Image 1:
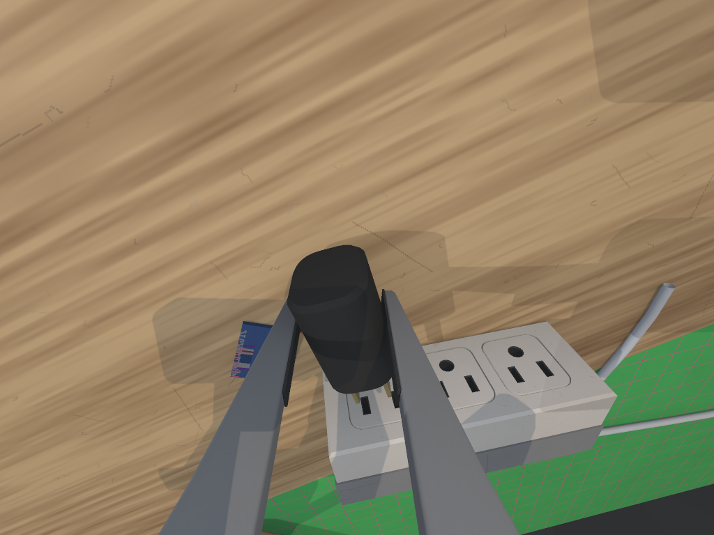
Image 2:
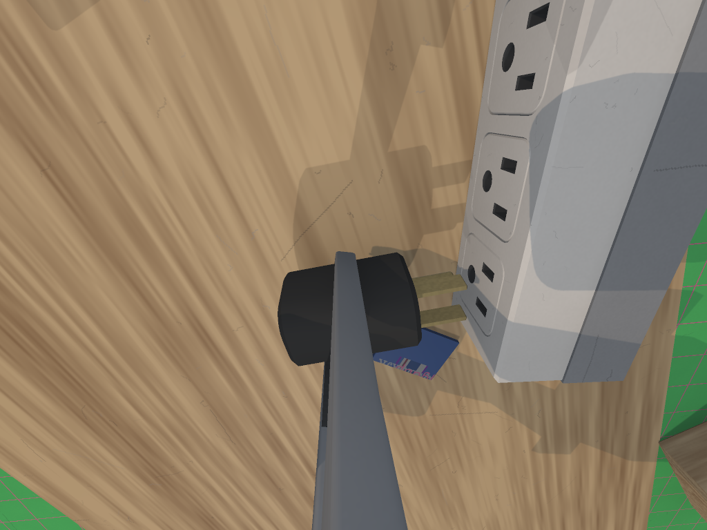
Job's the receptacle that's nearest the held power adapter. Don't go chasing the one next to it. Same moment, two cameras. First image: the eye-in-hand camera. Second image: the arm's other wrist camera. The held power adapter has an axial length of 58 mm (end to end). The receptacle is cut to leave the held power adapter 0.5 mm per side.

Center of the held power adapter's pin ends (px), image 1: (372, 382)
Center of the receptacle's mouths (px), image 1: (378, 391)
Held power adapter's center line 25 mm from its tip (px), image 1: (355, 342)
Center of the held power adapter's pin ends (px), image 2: (458, 287)
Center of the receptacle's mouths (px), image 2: (478, 282)
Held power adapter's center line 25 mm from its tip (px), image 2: (384, 300)
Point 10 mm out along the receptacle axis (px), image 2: (448, 283)
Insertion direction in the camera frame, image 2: [1.00, -0.03, 0.04]
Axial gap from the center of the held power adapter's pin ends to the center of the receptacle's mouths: 6.3 mm
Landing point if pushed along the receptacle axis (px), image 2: (476, 287)
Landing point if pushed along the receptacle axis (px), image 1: (373, 392)

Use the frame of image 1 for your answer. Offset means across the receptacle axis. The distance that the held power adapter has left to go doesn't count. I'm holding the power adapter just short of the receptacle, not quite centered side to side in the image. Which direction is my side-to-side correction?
Rightward.

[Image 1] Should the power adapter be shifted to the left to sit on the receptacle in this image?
No

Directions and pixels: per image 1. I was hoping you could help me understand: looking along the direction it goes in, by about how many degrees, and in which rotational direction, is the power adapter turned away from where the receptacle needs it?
7° clockwise

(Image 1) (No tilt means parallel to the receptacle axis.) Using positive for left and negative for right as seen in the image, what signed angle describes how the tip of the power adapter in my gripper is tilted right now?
-10°

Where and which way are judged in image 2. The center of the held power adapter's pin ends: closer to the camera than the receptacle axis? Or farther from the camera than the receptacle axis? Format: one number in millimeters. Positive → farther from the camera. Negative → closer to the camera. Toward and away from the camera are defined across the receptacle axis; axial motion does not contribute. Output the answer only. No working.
1.1

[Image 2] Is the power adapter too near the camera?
No
